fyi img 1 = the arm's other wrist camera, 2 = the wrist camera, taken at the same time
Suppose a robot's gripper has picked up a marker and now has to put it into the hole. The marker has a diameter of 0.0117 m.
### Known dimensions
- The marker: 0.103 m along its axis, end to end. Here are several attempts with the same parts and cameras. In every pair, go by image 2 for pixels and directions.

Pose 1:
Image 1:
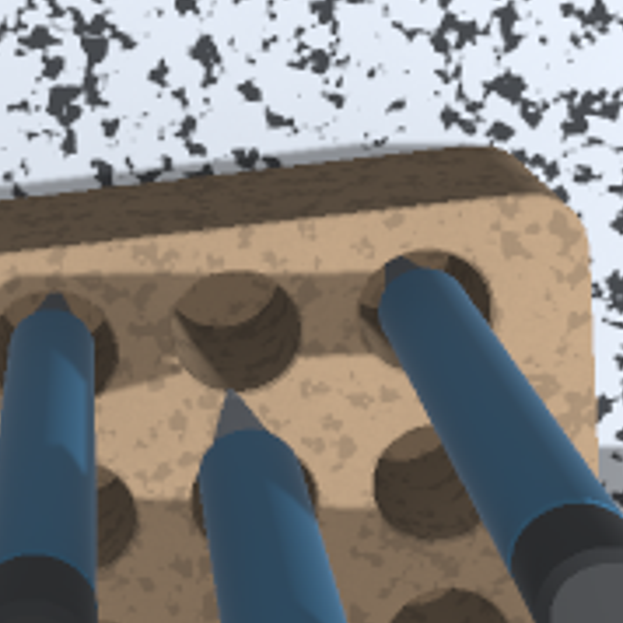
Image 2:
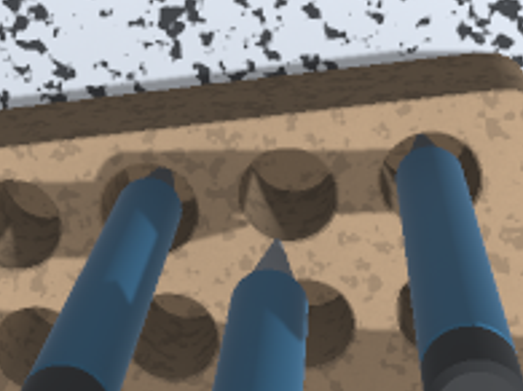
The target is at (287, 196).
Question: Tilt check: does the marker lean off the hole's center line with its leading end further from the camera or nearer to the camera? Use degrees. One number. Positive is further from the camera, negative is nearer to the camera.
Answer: 0

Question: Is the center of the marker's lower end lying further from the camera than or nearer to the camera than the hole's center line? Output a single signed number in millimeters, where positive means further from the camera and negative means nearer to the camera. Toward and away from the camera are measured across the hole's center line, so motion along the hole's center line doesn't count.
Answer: 5.0
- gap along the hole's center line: 8.9 mm

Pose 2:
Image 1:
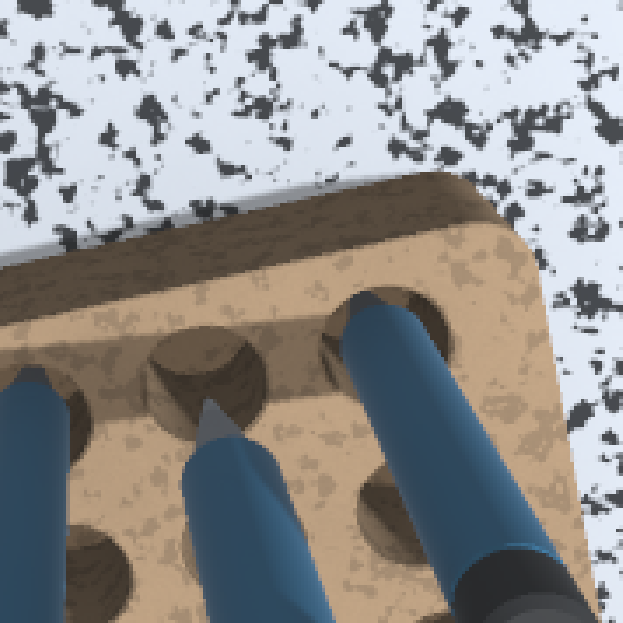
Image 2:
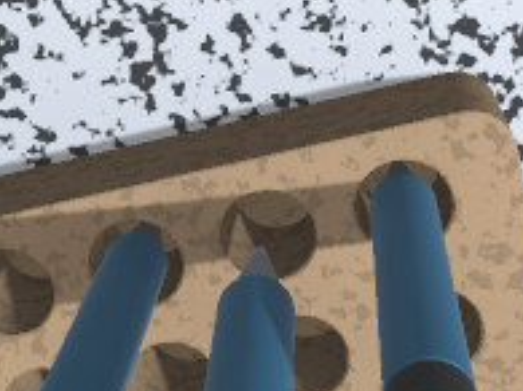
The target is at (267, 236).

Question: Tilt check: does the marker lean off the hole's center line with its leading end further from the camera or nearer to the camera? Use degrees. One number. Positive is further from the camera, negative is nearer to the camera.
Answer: 1

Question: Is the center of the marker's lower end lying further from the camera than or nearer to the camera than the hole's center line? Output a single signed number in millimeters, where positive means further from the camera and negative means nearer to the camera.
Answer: -2.5
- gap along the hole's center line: 11.6 mm

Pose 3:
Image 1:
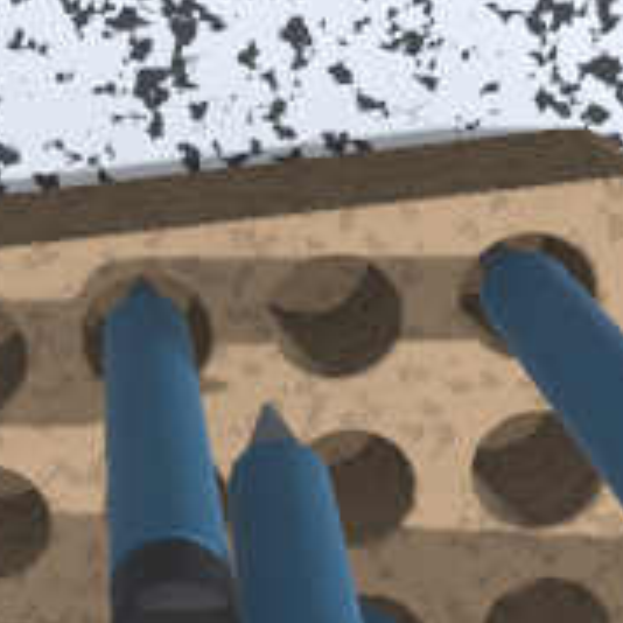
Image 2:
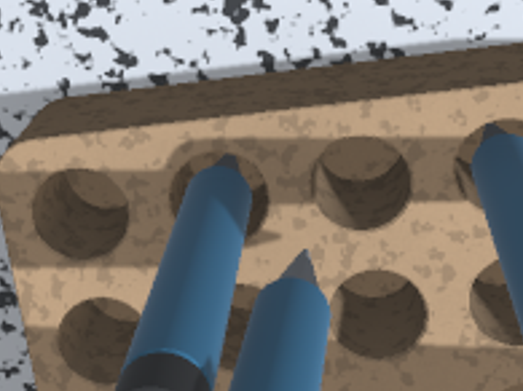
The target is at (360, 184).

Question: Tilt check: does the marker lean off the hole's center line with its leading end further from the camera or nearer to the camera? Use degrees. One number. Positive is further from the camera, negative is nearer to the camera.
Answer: 1

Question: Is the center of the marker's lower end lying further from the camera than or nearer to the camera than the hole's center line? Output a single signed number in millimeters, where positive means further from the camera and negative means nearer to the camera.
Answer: 9.8
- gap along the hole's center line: 7.2 mm

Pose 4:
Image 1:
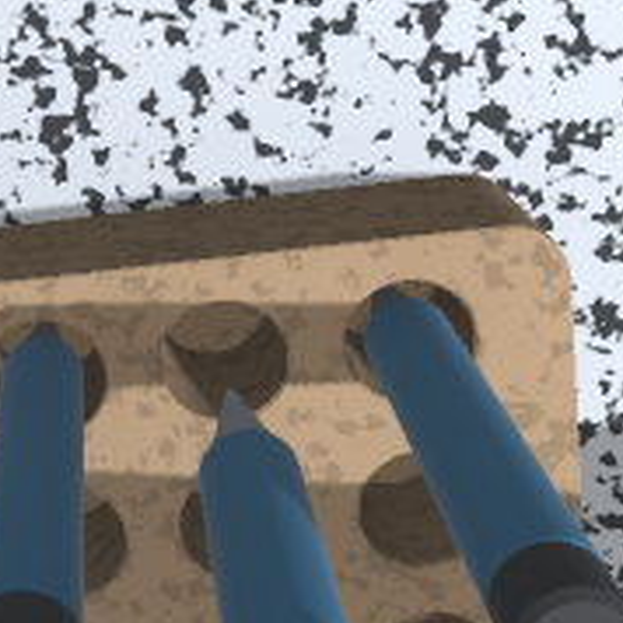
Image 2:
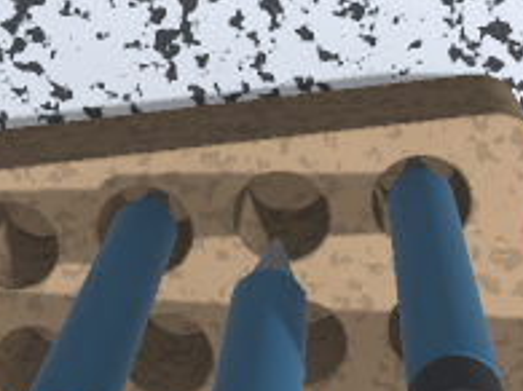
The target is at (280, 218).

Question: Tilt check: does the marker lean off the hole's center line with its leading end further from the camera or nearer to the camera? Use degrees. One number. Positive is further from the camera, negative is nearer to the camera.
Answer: 0

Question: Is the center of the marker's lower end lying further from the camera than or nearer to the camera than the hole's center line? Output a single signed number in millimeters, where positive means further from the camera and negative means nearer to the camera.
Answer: 0.0
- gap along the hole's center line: 10.9 mm

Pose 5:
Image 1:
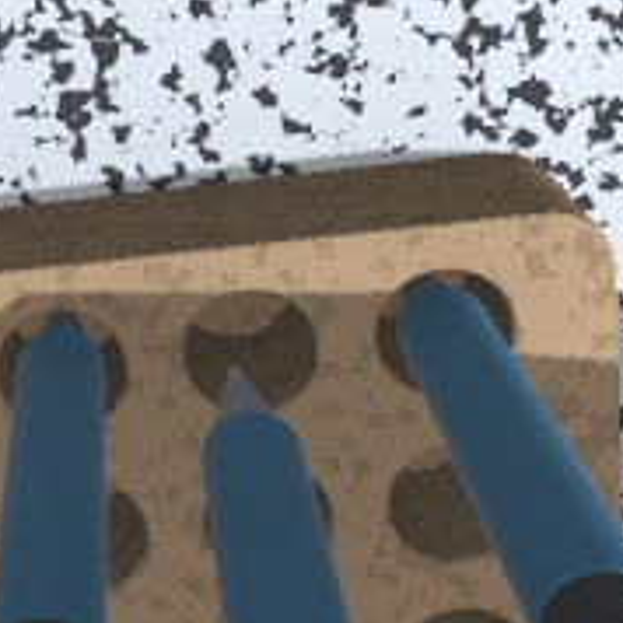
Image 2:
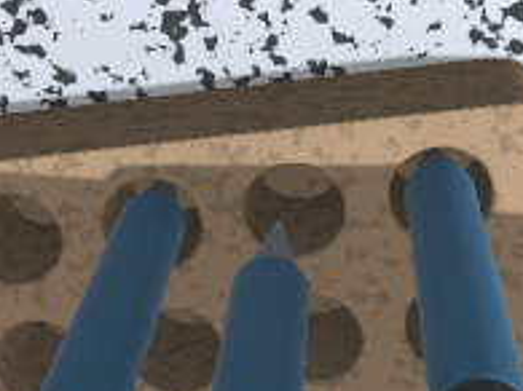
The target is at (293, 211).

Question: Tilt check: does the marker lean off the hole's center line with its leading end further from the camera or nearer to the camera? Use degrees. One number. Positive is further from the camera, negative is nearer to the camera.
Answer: 0

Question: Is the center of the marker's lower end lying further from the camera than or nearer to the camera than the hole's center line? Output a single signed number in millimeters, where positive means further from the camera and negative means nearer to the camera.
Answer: 1.3
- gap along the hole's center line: 3.1 mm

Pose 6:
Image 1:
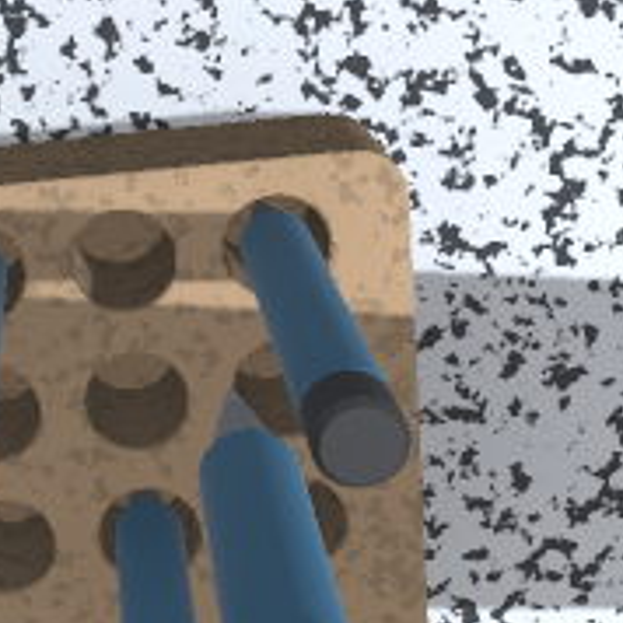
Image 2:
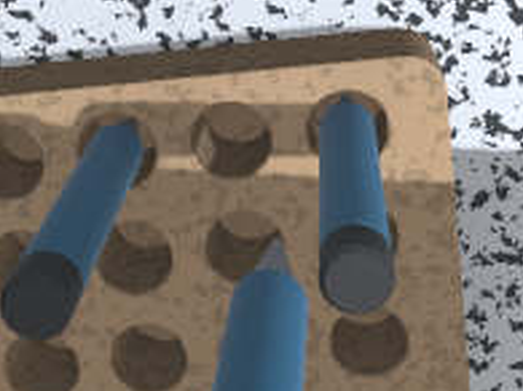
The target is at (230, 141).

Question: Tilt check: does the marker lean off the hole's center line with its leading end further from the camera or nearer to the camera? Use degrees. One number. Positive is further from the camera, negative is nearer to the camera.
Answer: 0

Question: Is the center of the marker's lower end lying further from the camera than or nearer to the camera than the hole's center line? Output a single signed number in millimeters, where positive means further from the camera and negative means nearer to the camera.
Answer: -2.0
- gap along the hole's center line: 55.1 mm
